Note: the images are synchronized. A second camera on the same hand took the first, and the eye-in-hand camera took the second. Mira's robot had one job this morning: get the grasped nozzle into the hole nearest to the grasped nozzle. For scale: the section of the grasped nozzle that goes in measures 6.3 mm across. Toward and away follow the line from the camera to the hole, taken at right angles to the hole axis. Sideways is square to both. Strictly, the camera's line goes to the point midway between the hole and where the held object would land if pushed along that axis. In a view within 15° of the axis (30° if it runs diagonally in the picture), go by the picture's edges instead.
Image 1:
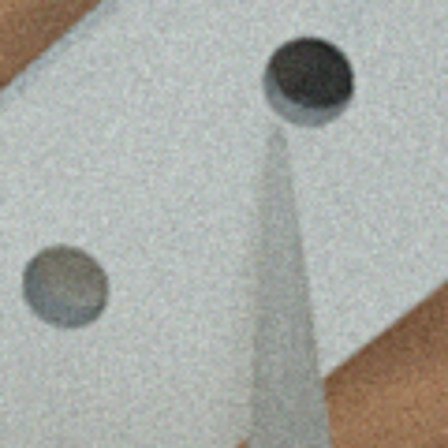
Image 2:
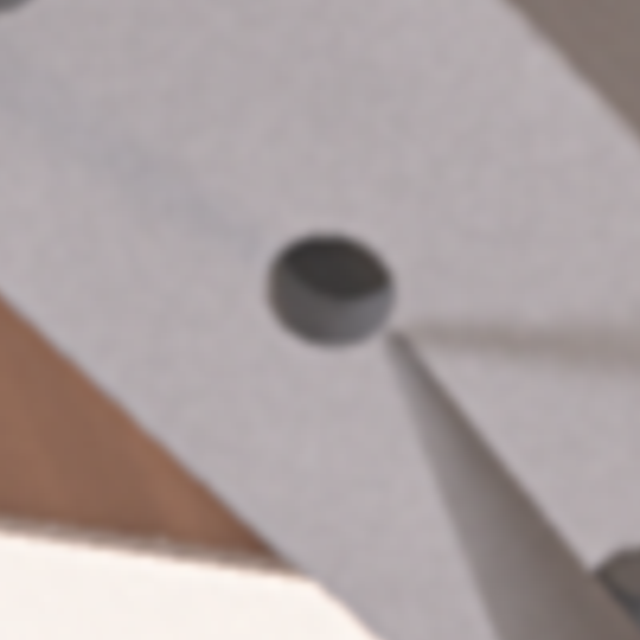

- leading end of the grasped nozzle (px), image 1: (276, 130)
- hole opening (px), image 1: (308, 82)
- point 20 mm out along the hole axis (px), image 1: (276, 155)
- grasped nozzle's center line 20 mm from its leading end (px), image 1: (283, 296)
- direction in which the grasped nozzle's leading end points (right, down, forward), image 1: [-0.03, -0.64, 0.77]
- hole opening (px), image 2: (330, 291)
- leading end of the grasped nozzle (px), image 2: (392, 341)
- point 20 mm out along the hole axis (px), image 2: (272, 490)
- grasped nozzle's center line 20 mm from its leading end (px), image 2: (476, 487)
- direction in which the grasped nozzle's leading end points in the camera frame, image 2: [-0.34, -0.30, 0.89]
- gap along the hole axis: 1.3 mm
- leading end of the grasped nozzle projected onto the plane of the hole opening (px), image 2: (395, 329)
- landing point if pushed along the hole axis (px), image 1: (278, 125)
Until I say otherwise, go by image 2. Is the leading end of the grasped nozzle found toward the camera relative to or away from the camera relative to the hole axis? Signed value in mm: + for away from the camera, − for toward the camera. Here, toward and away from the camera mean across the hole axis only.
1.2
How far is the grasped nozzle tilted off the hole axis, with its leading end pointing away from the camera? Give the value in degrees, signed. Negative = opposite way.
12
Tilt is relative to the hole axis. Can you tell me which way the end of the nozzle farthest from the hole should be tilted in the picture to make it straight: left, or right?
Left
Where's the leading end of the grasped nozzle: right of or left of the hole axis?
right
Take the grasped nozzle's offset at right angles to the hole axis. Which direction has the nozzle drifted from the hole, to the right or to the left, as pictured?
It has drifted to the right.
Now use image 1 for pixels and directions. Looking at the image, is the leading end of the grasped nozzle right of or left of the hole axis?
left
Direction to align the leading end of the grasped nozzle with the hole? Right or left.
right
